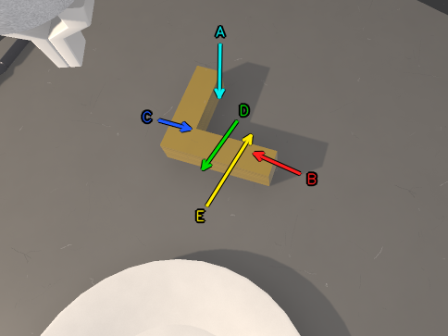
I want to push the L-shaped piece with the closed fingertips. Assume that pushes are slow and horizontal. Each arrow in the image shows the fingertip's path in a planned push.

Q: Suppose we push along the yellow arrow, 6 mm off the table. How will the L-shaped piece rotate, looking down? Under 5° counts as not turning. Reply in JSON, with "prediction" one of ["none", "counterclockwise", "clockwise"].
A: {"prediction": "counterclockwise"}
